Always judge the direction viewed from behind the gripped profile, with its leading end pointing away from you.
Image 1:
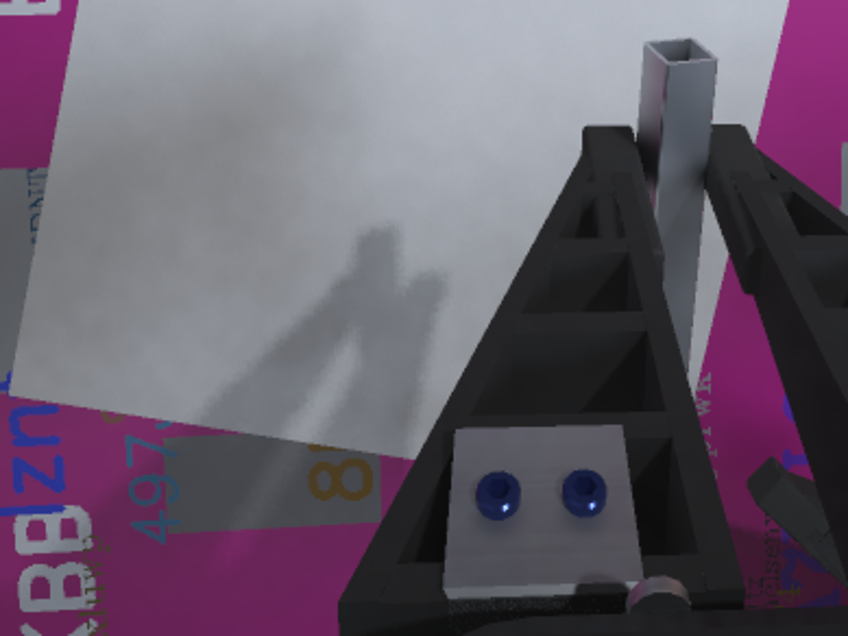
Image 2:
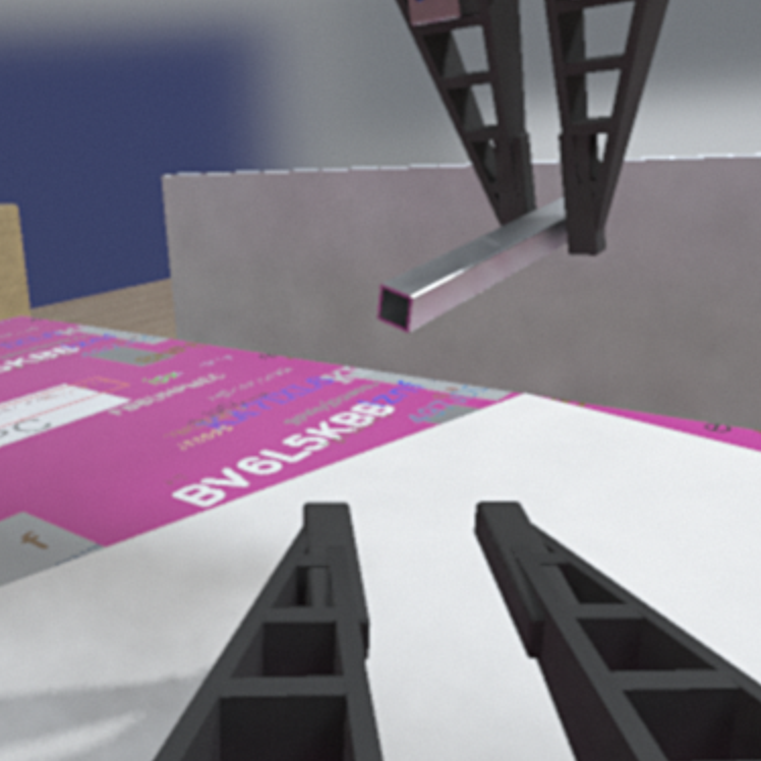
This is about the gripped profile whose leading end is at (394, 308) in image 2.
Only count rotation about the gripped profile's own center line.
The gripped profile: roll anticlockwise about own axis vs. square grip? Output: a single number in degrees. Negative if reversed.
16

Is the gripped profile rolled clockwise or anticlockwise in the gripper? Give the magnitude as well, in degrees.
anticlockwise, 16°
